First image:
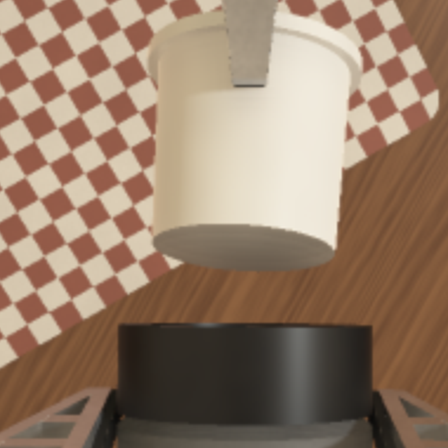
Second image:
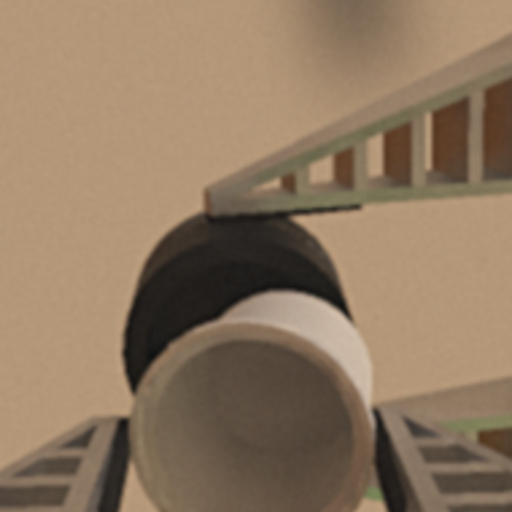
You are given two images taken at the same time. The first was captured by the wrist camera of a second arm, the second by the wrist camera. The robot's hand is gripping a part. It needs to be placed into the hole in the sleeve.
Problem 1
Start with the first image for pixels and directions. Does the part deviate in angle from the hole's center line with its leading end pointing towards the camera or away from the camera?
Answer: towards
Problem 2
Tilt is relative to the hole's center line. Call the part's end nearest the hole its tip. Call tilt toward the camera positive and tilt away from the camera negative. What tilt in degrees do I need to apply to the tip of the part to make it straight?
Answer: -12°
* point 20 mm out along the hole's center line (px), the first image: [246, 176]
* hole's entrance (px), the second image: [239, 351]
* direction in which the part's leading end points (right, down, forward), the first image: [-0.06, 0.97, -0.24]
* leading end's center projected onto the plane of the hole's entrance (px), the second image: [283, 352]
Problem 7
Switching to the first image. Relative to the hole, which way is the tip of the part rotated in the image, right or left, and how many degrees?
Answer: Left, 3 degrees
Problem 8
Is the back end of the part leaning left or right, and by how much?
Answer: Right, 3°
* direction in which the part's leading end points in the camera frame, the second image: [0.19, -0.19, 0.96]
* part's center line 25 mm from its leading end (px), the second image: [251, 439]
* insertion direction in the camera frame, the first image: [-0.01, 1.00, -0.04]
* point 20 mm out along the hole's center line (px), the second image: [240, 402]
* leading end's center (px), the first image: [243, 249]
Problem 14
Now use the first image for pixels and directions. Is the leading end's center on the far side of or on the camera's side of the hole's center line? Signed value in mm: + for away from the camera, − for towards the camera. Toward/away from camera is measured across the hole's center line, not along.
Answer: -6
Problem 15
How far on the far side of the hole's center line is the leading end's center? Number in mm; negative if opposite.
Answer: -6
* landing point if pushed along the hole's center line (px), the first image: [242, 325]
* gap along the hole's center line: 10 mm
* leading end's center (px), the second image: [285, 376]
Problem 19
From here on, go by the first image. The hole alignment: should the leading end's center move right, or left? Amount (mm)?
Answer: 0 mm
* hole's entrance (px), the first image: [245, 324]
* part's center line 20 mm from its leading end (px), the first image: [252, 104]
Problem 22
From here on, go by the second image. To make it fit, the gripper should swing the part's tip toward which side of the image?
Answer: Left
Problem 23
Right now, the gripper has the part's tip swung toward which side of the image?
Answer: Right
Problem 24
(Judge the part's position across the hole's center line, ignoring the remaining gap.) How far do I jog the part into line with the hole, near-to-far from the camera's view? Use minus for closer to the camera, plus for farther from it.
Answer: -1 mm
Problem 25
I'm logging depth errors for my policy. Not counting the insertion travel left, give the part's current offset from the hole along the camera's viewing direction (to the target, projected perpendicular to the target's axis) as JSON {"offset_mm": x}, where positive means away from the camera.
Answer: {"offset_mm": 1}
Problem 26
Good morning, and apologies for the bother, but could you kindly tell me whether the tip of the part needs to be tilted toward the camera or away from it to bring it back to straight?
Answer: Toward
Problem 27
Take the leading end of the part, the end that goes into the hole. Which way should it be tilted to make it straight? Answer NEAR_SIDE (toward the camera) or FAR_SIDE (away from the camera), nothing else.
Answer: NEAR_SIDE
